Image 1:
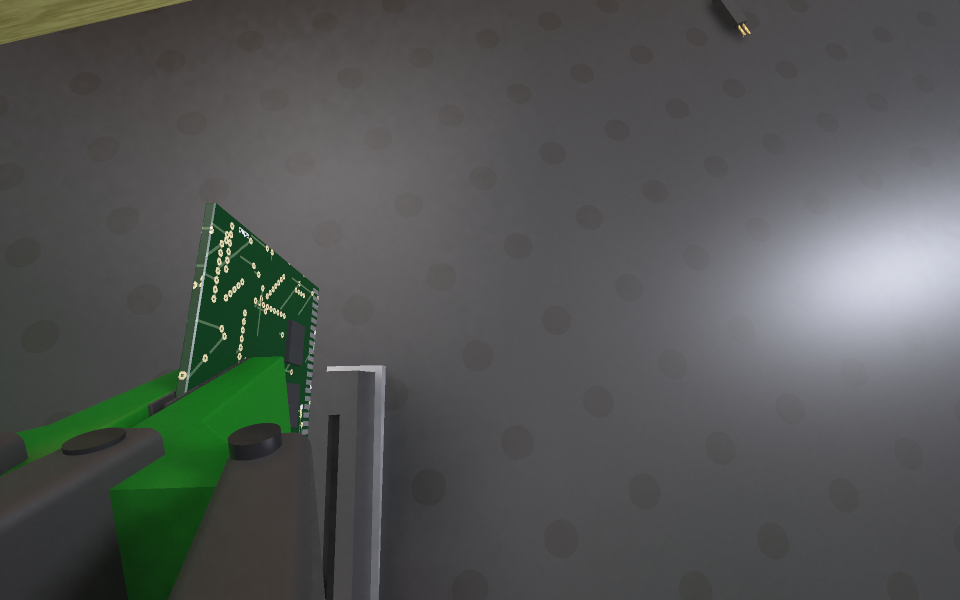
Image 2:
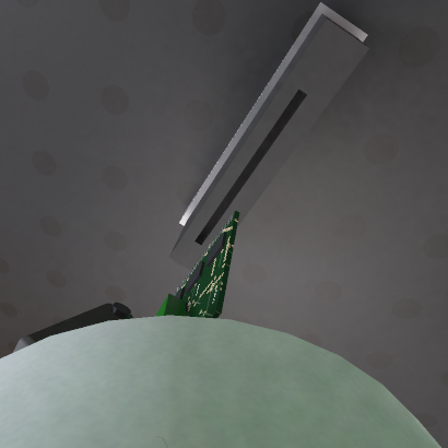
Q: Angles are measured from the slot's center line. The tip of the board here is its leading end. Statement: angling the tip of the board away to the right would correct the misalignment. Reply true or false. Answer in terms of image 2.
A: true
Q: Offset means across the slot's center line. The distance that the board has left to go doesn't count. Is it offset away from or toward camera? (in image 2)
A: Away
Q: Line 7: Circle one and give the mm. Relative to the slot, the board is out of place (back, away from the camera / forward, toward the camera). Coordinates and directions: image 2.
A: Back, away from the camera, 35 mm
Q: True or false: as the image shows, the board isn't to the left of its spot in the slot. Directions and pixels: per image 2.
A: False
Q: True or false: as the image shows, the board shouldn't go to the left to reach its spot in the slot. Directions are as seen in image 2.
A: True
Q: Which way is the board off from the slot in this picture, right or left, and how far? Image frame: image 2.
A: Left, 7 mm
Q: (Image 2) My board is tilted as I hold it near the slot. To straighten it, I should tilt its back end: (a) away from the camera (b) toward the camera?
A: b
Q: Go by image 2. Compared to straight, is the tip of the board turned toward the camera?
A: Yes
